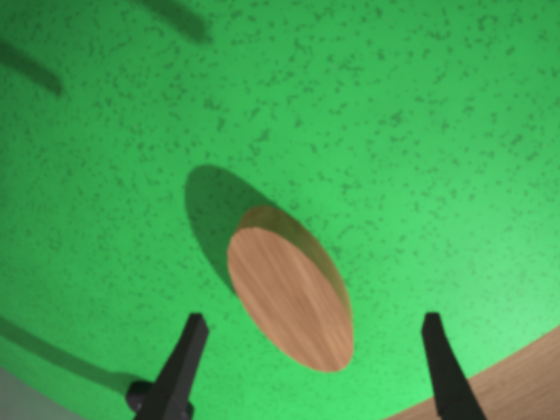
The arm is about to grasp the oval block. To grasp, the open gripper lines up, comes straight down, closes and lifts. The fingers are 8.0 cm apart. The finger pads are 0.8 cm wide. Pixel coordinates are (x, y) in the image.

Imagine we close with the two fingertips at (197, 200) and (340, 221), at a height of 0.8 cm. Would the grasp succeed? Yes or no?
No
